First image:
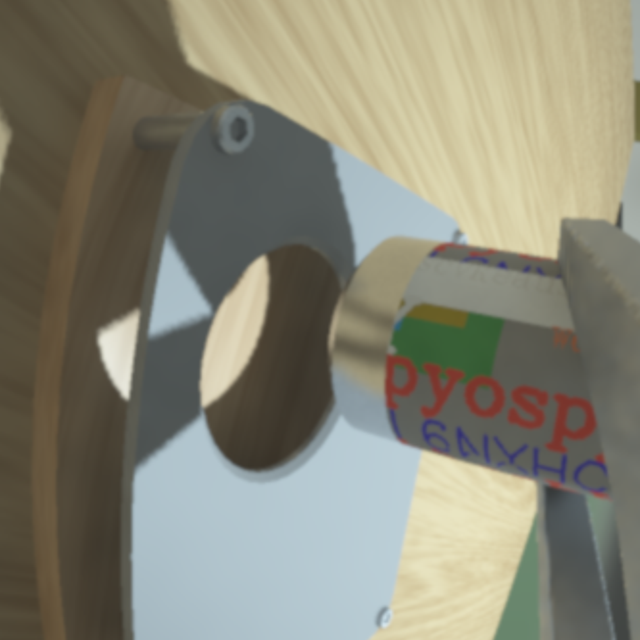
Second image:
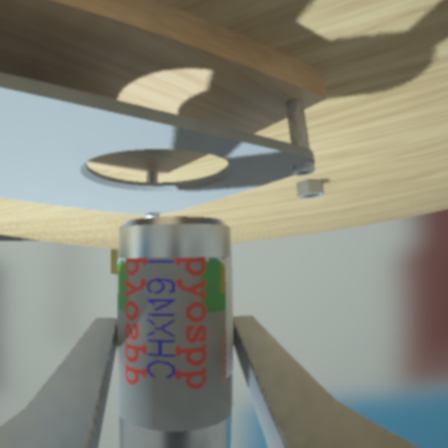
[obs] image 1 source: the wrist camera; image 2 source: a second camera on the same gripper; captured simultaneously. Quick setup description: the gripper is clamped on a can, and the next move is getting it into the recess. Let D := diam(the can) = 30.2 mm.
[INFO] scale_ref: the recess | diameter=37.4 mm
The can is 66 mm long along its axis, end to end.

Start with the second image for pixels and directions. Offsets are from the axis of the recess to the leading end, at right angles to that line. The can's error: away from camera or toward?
Away from the camera.
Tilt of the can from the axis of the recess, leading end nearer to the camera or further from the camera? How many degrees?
1.3° nearer
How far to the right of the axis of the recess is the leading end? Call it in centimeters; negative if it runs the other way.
0.46
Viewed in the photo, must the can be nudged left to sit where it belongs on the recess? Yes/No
Yes
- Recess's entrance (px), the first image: (293, 363)
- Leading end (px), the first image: (377, 332)
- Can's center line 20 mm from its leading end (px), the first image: (501, 360)
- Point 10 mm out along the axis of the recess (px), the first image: (345, 378)
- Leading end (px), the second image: (174, 222)
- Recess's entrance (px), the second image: (157, 174)
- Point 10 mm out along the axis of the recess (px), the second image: (157, 211)
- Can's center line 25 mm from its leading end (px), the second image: (175, 314)
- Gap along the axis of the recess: 1.19 cm
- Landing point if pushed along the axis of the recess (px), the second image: (174, 180)
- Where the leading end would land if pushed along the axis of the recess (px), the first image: (315, 317)
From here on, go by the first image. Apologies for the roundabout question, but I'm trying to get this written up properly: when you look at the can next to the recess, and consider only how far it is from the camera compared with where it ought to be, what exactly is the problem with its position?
It's too far from the camera
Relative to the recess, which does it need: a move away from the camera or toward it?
toward
